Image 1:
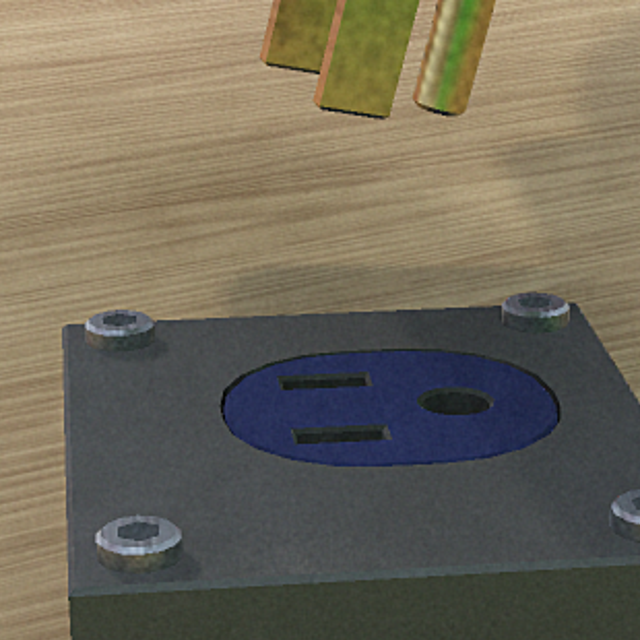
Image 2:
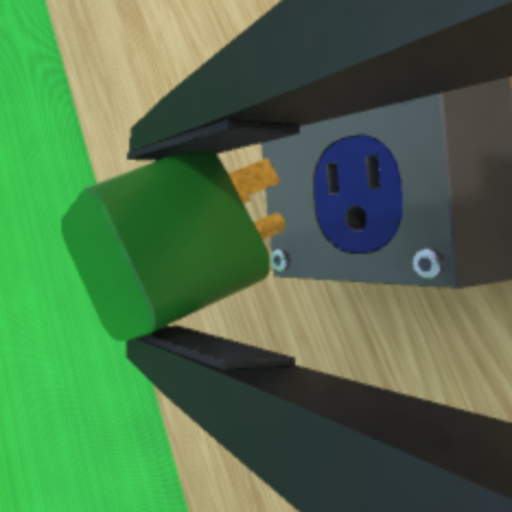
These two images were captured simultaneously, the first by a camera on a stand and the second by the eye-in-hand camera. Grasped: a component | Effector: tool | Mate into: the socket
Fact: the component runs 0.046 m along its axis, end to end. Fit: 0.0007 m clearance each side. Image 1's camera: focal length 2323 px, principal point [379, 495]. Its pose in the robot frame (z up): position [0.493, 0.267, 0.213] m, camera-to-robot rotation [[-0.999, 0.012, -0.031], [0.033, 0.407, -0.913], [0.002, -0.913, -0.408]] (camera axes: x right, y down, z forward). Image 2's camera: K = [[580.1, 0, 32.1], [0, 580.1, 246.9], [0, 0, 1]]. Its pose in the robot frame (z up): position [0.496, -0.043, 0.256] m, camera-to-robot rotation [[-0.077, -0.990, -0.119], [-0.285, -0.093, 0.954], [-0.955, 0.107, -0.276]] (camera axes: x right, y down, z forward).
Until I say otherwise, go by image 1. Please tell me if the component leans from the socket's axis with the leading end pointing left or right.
left
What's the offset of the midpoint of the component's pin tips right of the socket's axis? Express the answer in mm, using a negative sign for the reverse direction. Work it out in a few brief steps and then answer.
Leading end at [376, 99], socket at [390, 403]
Gap along the axis ≈ 27.0 mm
Pushed straight in, it lands at [376, 397]
Its miss has a component of 14.1 px left
Scale that way ≈ 11.24 px/mm
Offset = 14.1 / 11.24 = 1.3 mm
Answer: -1.3
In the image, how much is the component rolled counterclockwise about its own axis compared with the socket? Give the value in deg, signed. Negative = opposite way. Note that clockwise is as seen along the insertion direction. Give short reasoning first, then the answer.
Across its leading end, its midline runs from [288, 85] to [461, 113]
Matched to the socket, that would run from [282, 78] to [468, 120]
So it's rolled about 15° counterclockwise
Answer: 15
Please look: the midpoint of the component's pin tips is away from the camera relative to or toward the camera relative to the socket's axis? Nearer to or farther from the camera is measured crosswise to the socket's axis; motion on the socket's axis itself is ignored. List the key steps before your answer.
Image 1: leading end at [376, 99], socket at [390, 403]
Image 2: leading end at [268, 199], socket at [353, 195]
Let g be the gap along the axis, d the offset away from image 1's camera, and s the offset to the right in image 1
s ≈ -1.3 mm
In image 1 it looks 25.7 mm out along the axis: 0.93 g + 0.37 d = 25.7
In image 2 it looks 17.8 mm out along the axis: 0.7 g - 0.7 d + 0.09 s = 17.8
Solving: g = 27.1 mm, d = 1.5 mm
Answer: away
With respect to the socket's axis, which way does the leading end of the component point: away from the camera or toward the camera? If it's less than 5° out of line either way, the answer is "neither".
neither
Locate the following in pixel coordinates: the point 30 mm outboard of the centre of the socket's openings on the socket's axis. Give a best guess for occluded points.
[391, 69]
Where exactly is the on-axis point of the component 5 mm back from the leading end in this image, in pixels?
[391, 42]
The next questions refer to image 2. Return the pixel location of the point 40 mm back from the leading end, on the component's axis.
[124, 260]
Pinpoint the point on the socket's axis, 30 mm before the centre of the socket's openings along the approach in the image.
[253, 205]
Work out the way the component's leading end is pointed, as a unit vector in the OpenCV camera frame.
[0.90, -0.35, 0.27]
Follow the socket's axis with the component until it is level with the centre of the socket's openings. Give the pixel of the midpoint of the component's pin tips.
[358, 190]
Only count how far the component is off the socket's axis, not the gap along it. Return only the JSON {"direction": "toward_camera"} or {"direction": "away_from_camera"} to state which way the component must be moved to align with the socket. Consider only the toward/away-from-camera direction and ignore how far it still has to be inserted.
{"direction": "away_from_camera"}
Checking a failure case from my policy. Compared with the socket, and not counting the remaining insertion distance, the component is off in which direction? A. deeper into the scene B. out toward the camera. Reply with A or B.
B
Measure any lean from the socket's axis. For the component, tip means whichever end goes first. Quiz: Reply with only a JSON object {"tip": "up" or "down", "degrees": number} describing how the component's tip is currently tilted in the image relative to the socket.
{"tip": "up", "degrees": 15}
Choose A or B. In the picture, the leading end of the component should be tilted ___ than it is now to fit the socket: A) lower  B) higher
A
